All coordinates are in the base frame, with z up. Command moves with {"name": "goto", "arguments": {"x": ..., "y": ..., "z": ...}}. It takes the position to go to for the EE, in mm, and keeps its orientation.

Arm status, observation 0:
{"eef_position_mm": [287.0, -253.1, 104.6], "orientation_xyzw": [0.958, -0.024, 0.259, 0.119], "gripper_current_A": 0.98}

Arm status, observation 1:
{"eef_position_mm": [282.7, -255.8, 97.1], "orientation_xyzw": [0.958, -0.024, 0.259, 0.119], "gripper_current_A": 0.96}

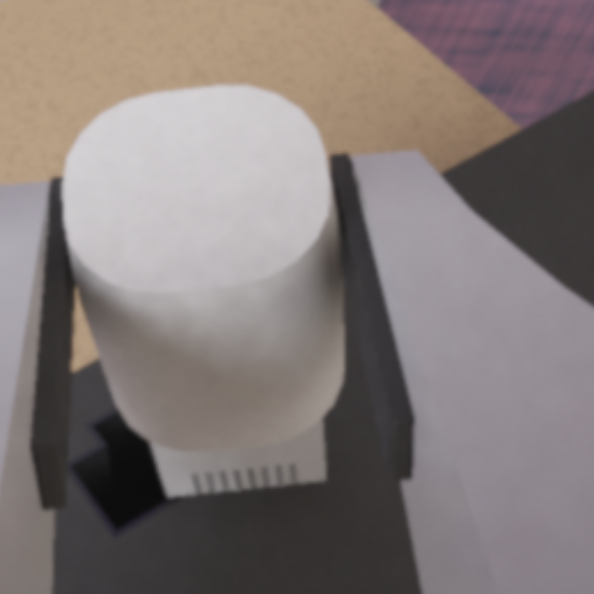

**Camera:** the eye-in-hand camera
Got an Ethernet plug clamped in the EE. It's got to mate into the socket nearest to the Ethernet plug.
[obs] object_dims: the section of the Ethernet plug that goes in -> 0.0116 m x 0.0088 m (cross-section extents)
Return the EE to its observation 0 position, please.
{"name": "goto", "arguments": {"x": 287.0, "y": -253.1, "z": 104.6}}
